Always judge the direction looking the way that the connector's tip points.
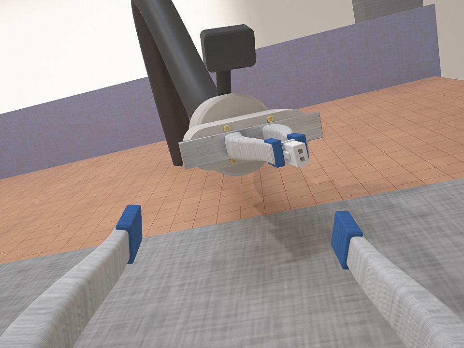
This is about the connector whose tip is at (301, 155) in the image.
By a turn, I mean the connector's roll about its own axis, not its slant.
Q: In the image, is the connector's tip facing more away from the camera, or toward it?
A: Toward
